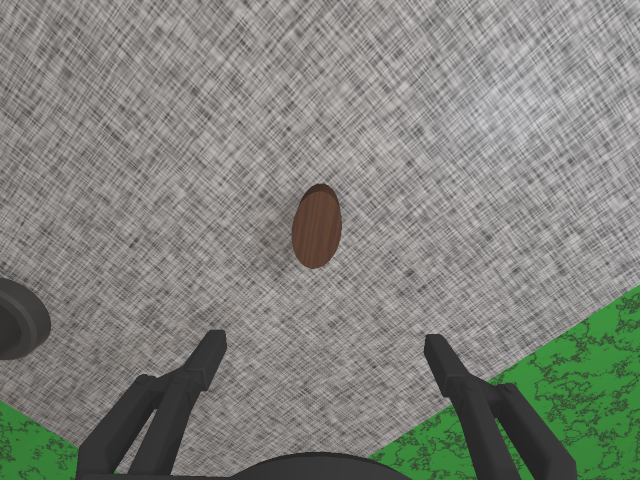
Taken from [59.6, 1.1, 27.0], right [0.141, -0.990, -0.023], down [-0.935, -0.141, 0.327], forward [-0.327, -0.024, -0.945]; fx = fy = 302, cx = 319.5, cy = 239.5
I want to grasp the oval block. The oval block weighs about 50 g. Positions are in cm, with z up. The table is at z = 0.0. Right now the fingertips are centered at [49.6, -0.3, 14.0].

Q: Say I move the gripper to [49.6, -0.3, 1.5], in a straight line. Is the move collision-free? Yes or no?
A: Yes

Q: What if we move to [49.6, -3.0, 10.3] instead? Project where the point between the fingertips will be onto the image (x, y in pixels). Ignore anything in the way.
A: [366, 309]

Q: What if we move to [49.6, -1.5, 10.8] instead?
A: [344, 310]

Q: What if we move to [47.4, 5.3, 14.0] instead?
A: [216, 362]

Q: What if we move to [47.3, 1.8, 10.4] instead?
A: [287, 331]
